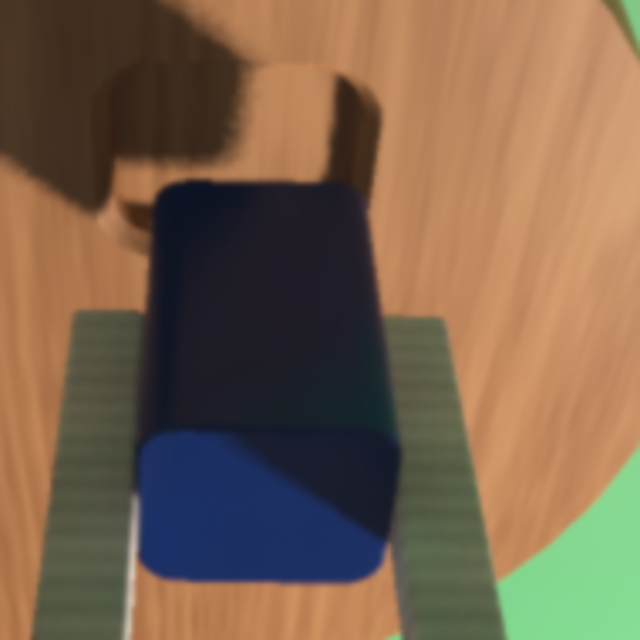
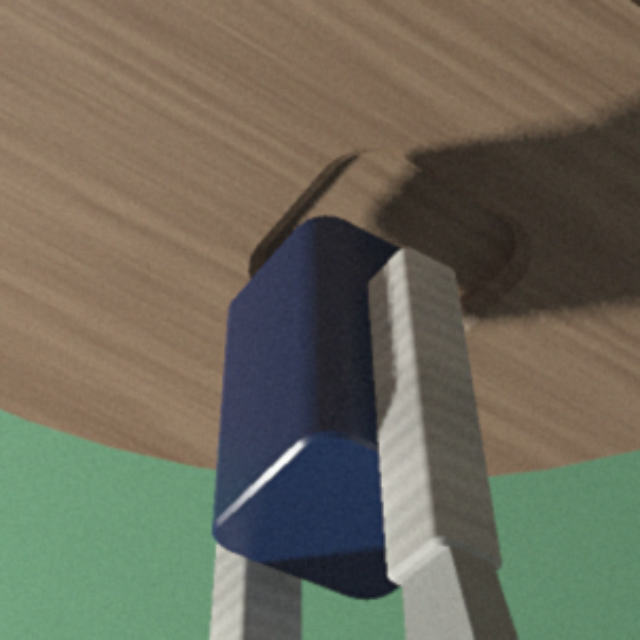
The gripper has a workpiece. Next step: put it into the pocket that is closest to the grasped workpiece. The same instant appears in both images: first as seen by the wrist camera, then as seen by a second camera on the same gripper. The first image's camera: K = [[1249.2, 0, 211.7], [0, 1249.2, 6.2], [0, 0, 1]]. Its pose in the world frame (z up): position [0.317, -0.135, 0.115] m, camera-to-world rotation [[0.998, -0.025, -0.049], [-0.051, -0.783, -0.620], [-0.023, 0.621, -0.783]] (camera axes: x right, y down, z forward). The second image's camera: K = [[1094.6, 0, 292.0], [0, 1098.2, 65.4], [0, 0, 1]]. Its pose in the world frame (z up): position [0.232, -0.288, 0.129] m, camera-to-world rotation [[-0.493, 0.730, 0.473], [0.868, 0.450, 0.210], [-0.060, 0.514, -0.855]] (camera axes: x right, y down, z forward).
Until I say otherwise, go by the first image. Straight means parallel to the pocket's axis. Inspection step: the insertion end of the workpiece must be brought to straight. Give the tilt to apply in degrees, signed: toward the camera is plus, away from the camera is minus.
4°

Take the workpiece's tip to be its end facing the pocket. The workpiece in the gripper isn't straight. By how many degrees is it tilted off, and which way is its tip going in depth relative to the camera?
4°, tip away from the camera

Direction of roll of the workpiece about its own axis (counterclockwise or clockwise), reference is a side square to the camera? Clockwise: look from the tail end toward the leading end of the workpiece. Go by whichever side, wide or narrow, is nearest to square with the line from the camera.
clockwise

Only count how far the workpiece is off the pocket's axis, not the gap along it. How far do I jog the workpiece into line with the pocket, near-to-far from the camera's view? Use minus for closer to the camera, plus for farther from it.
-5.6 mm

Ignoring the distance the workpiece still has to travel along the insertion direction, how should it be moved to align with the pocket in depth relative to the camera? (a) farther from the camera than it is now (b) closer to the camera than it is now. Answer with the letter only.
b

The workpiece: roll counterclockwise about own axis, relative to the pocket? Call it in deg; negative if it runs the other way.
0
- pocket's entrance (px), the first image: (234, 168)
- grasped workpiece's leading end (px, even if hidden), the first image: (256, 256)
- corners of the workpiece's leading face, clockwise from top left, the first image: (155, 178), (366, 182), (349, 327), (156, 323)
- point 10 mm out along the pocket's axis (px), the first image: (233, 237)
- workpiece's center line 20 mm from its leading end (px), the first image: (261, 408)
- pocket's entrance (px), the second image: (388, 264)
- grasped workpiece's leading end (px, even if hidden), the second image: (340, 298)
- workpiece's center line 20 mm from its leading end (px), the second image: (346, 432)
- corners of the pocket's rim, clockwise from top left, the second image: (364, 143), (537, 247), (409, 369), (244, 279)
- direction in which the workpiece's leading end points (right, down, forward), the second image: [0.01, -0.56, 0.83]
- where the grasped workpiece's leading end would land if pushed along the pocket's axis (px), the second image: (342, 257)
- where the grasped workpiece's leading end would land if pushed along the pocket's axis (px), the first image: (256, 203)
